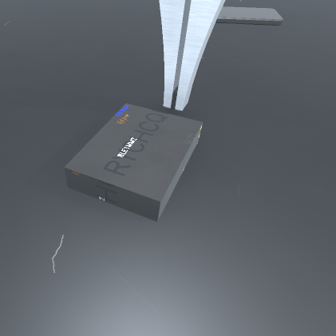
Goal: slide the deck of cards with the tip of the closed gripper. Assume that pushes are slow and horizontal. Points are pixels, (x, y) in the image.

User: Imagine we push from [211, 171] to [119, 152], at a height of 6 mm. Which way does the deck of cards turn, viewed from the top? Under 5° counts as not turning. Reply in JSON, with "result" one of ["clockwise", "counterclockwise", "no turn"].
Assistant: {"result": "no turn"}
